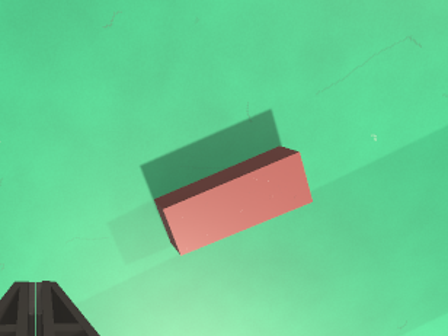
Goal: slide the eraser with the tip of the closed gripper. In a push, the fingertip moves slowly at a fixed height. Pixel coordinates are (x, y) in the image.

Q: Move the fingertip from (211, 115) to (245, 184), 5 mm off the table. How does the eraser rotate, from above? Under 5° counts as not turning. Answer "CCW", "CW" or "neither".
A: CW

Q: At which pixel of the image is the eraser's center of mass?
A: (230, 200)
